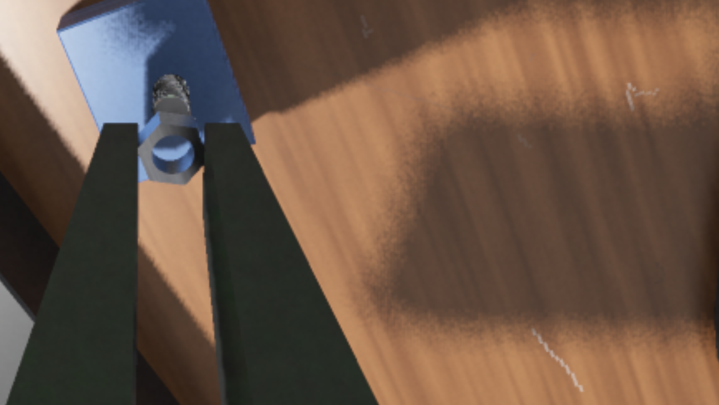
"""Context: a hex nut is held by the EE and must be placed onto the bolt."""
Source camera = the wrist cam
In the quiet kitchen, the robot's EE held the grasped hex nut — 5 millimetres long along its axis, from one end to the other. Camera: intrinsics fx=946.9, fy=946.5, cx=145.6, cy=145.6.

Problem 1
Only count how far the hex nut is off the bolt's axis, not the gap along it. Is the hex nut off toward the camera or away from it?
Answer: away
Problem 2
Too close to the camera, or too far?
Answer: Too far.
